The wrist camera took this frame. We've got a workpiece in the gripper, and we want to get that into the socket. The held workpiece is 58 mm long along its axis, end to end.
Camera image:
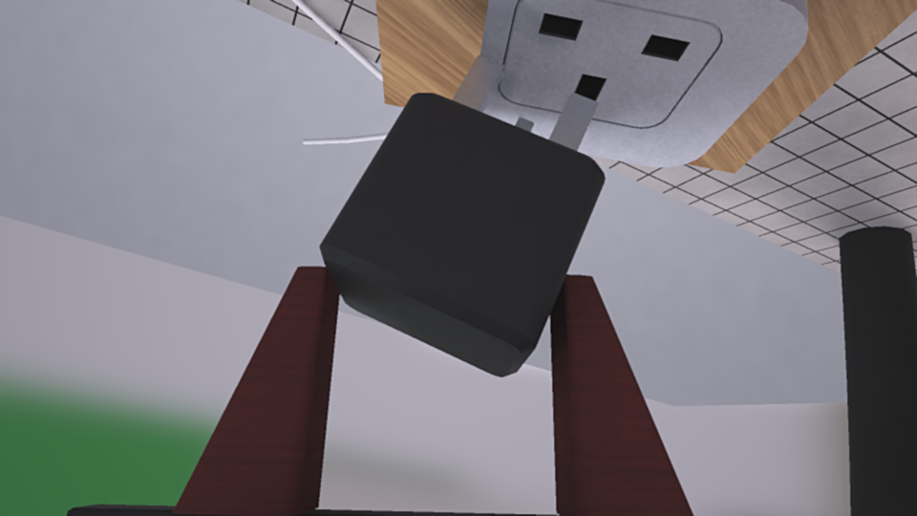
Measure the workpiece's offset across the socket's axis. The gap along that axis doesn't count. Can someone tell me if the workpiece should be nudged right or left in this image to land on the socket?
It should be nudged right.
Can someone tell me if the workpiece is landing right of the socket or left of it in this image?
It's landing left of it.
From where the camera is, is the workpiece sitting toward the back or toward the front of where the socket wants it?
back
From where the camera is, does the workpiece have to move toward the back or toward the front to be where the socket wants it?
front
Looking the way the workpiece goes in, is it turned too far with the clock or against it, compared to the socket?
Against it
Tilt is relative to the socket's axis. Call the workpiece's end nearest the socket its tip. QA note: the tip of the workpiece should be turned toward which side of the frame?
Left
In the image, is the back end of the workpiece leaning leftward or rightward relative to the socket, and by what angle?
Leftward, 14°
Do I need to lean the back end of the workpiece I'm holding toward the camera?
No.
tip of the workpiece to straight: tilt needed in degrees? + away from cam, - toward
-3°
